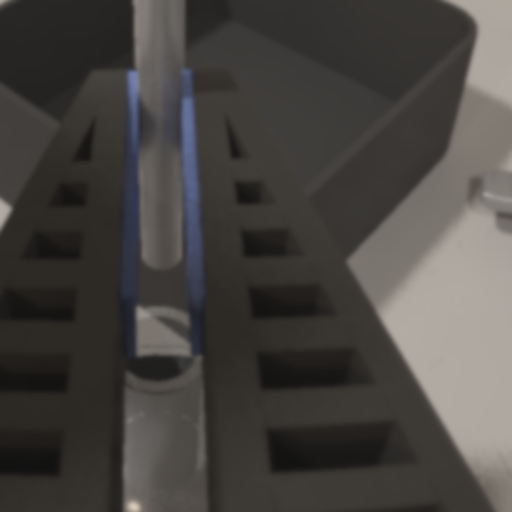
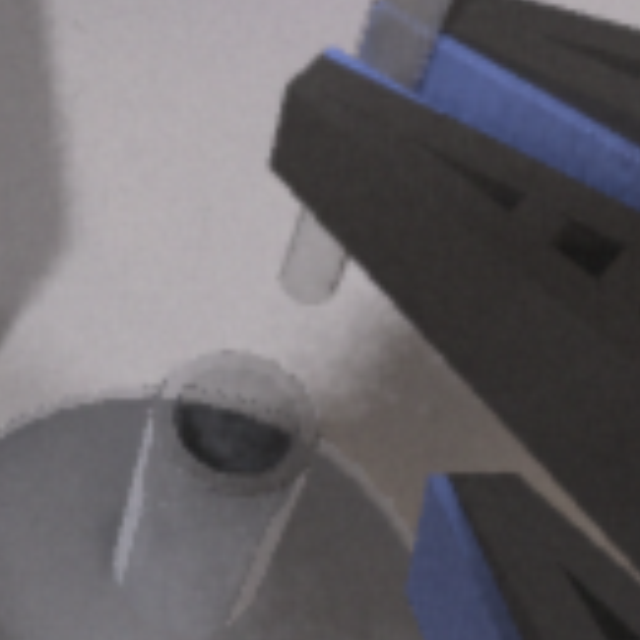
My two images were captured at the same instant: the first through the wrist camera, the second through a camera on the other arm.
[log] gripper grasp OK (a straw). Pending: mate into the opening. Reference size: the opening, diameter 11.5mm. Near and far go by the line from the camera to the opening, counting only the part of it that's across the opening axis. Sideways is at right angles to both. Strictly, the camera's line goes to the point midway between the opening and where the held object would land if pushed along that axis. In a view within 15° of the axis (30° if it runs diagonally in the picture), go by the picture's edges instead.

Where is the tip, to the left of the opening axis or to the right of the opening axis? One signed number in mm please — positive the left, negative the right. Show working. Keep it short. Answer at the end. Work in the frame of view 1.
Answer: Tip at (161, 254), opening at (157, 348)
Gap along the axis ≈ 22.3 mm
Pushed straight in, it lands at (163, 357)
Its miss has a component of 5.4 px to the right
Scale that way ≈ 7.11 px/mm
Offset = 5.4 / 7.11 = 0.8 mm
=> -0.8

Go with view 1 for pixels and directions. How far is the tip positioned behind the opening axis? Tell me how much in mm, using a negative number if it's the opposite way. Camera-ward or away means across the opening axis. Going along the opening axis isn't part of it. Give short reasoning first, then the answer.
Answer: View 1: tip at (161, 254), opening at (157, 348)
View 2: tip at (308, 280), opening at (236, 419)
Let g be the gap along the axis, d the offset away from view 1's camera, and s the offset to the right in view 1
s ≈ 0.8 mm
In view 1 it looks 11.3 mm out along the axis: 0.57 g + 0.82 d = 11.3
In view 2 it looks 1.8 mm across the axis (right is positive): -0.93 d + 0.37 s = 1.8
Solving: g = 22.2 mm, d = -1.6 mm
=> -1.6
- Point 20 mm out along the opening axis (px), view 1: (155, 257)
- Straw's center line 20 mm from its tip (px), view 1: (160, 131)
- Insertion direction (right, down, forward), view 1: [0.01, 0.78, 0.62]
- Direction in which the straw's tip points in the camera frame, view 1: [0.00, 0.78, 0.62]
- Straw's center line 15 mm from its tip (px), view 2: (353, 157)
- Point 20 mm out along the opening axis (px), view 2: (280, 292)
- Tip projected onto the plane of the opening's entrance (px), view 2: (255, 425)

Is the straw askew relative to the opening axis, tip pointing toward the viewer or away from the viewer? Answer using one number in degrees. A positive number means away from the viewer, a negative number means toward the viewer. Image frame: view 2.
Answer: 0
